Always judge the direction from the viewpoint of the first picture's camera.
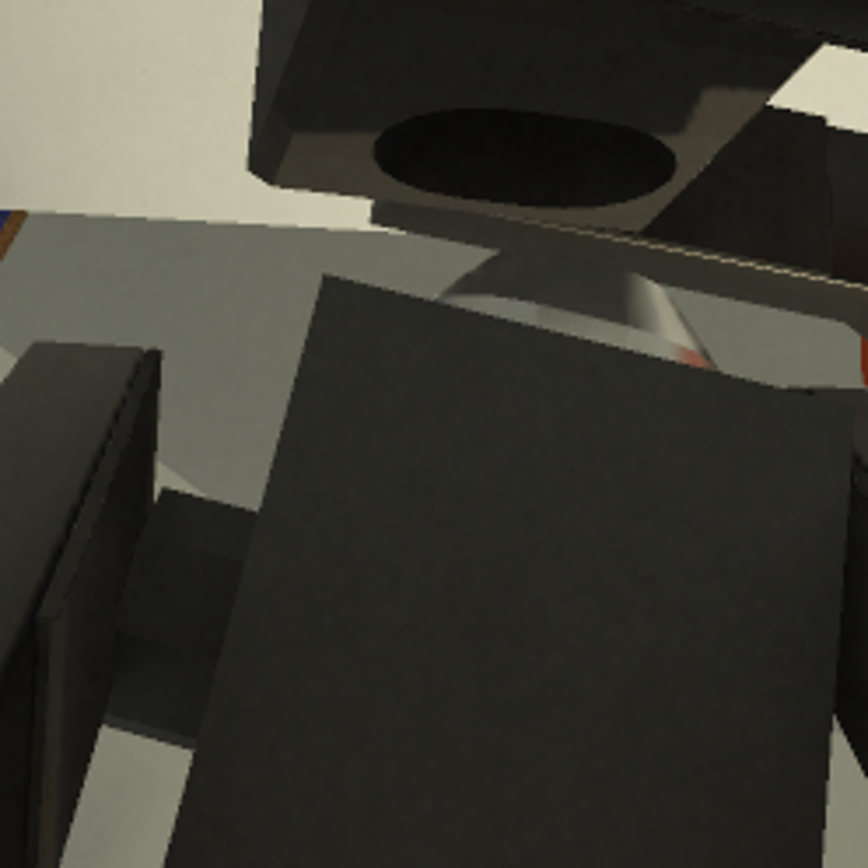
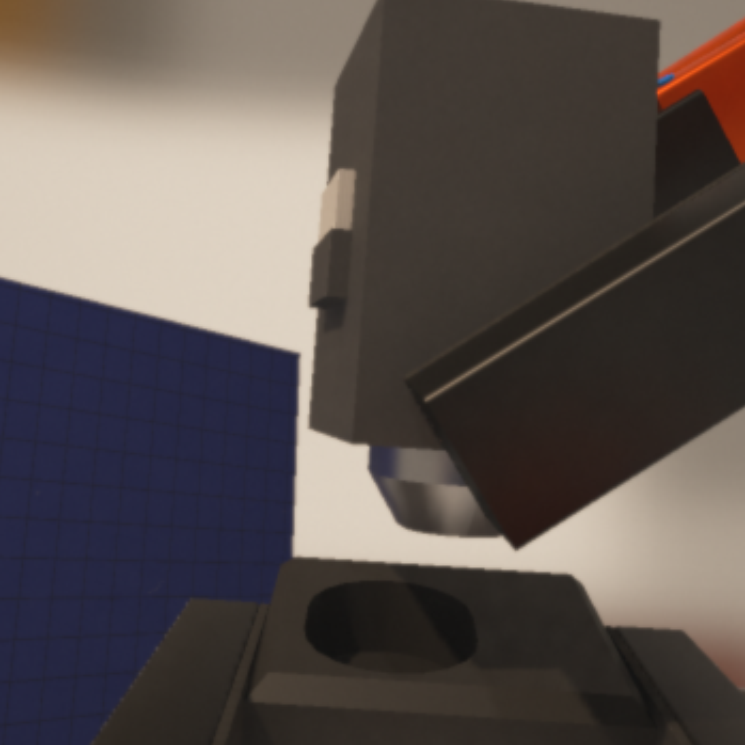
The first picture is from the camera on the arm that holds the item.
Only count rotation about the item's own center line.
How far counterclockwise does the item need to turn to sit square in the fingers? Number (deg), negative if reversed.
0
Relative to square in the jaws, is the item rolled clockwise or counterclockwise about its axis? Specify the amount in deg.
0 deg
